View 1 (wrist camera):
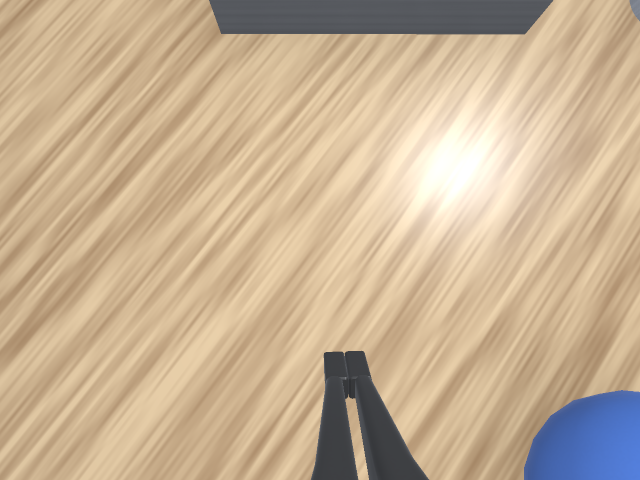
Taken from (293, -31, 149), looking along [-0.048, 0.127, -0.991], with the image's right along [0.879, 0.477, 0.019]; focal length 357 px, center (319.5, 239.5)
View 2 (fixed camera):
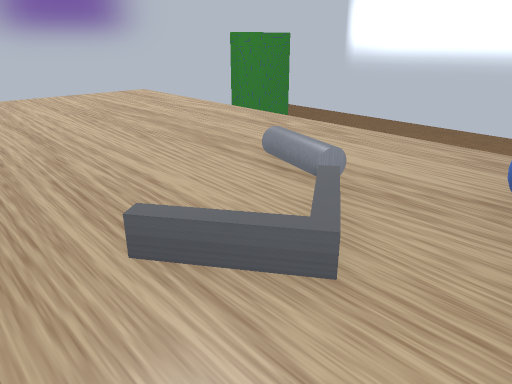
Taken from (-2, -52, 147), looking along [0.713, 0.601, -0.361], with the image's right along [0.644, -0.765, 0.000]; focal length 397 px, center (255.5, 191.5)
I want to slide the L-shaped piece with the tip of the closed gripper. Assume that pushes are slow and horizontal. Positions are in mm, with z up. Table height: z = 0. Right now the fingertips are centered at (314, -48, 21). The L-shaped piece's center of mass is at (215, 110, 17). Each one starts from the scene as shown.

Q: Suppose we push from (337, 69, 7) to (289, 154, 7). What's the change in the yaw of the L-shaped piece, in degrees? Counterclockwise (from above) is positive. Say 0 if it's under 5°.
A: 23

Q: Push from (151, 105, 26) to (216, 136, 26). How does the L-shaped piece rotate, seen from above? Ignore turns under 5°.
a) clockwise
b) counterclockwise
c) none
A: a
